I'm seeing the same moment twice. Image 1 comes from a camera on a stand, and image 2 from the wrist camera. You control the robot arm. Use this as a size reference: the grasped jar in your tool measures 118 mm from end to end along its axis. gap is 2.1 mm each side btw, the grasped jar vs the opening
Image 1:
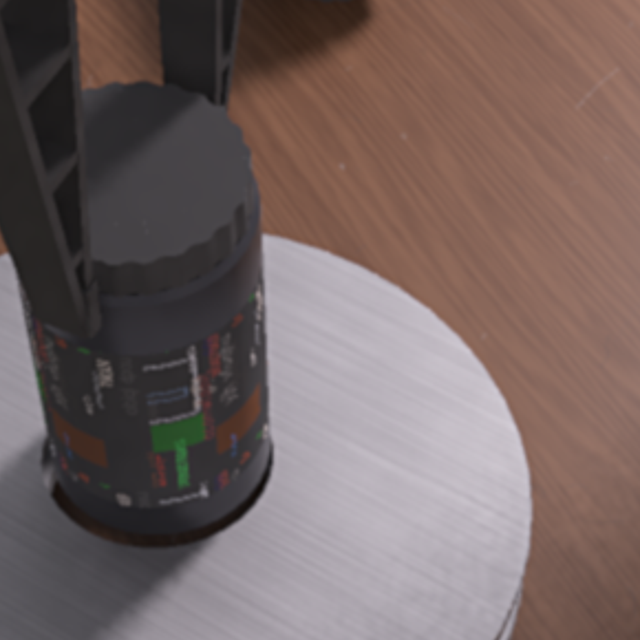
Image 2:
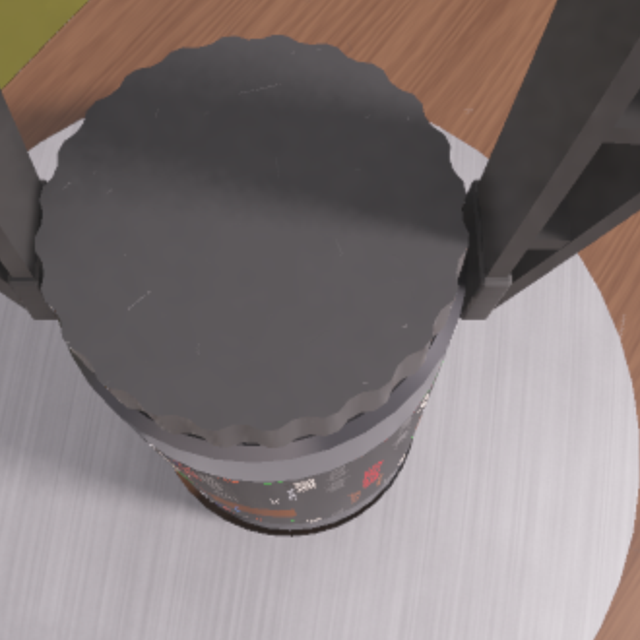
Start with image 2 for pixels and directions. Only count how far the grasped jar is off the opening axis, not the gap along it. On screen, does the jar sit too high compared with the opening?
No

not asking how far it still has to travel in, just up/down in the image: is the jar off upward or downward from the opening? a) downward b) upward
a

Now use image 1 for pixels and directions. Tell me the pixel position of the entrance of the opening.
x=157, y=455

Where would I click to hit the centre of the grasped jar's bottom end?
x=161, y=445

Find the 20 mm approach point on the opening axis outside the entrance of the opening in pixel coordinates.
x=155, y=410

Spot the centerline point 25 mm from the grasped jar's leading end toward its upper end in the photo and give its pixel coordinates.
x=155, y=395

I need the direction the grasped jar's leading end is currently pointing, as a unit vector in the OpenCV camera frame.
[0.03, 0.57, 0.82]

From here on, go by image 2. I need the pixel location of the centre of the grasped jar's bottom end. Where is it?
x=291, y=407

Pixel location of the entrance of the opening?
x=288, y=407

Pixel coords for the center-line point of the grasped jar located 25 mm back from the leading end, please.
x=286, y=383

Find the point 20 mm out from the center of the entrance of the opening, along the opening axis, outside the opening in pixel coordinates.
x=290, y=388

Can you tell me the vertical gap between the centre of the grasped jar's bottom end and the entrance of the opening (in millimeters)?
4

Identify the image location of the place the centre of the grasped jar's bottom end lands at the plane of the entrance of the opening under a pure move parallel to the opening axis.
x=291, y=410

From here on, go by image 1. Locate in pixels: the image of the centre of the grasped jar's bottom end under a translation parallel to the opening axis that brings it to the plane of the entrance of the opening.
x=161, y=454

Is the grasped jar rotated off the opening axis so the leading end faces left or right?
Right

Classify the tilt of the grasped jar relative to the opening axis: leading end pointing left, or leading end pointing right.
Right
